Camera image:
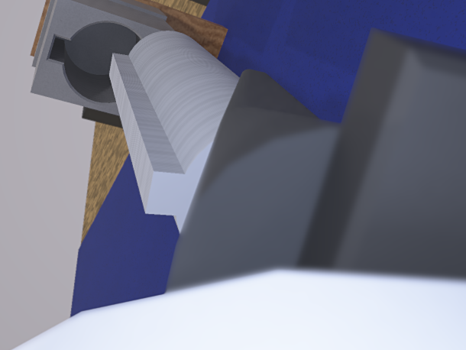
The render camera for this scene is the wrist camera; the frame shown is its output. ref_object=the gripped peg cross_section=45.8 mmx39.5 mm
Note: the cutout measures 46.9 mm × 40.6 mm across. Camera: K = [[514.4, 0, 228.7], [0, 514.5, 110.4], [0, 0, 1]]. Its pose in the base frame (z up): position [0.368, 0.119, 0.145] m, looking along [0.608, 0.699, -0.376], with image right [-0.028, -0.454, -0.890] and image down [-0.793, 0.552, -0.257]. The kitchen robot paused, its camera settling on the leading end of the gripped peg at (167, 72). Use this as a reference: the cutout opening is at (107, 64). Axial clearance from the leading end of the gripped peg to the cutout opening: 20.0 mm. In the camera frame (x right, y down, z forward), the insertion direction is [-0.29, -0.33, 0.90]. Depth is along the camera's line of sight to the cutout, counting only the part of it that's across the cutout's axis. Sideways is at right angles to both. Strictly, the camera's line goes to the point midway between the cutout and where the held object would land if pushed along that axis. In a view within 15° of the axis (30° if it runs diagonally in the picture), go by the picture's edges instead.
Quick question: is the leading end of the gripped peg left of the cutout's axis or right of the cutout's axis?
right
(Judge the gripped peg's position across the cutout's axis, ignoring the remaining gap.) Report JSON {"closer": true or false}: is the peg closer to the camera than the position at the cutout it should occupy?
{"closer": false}
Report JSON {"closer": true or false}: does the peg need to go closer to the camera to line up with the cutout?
{"closer": true}
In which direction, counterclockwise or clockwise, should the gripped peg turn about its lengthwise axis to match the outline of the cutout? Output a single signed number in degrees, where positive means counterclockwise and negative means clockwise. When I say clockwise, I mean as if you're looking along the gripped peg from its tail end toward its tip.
-8
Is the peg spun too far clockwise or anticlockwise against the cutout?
anticlockwise
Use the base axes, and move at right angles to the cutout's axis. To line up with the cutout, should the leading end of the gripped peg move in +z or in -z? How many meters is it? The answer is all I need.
+z, 0.0243 m
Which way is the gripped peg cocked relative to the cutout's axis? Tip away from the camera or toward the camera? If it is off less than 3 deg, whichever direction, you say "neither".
neither
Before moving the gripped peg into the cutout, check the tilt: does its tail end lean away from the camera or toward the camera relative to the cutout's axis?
toward
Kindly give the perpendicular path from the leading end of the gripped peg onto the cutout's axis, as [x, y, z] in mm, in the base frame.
[-5.0, 7.0, 24.3]
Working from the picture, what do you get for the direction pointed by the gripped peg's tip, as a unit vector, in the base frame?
[0.80, 0.60, -0.02]
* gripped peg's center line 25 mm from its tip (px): (177, 86)
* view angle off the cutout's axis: 15 deg
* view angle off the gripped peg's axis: 16 deg
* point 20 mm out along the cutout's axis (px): (111, 75)
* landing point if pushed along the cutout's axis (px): (160, 62)
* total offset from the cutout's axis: 0.0258 m
